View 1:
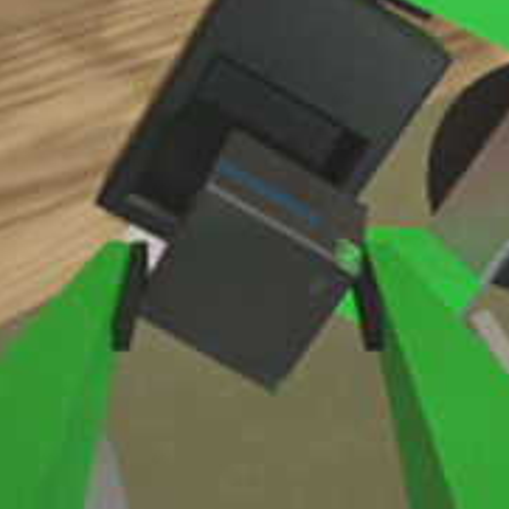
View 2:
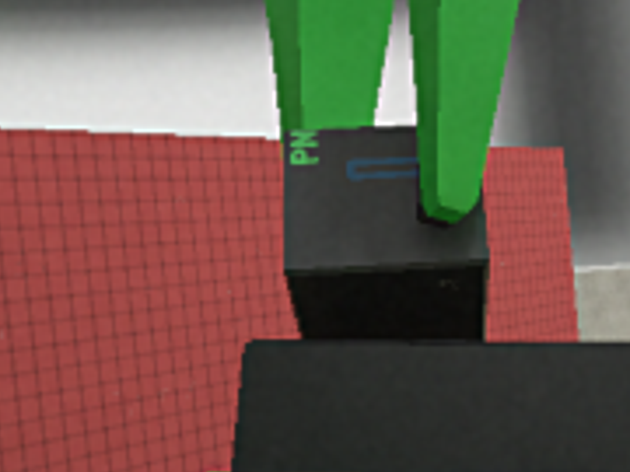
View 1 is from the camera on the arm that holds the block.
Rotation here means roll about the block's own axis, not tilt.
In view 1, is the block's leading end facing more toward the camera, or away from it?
away
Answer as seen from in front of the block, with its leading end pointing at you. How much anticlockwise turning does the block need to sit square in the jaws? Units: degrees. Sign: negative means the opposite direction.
-29
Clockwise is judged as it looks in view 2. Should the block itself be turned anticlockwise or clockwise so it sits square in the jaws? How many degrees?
clockwise, 29 degrees
